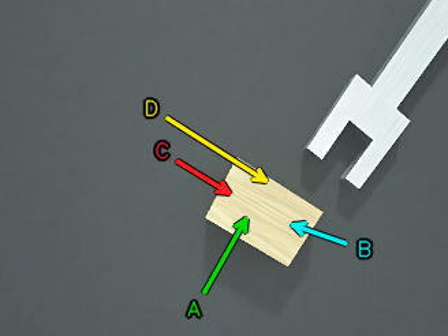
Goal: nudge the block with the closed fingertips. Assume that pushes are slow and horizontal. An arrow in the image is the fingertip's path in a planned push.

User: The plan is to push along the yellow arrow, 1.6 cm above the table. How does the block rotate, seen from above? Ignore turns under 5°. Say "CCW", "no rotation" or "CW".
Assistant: CW
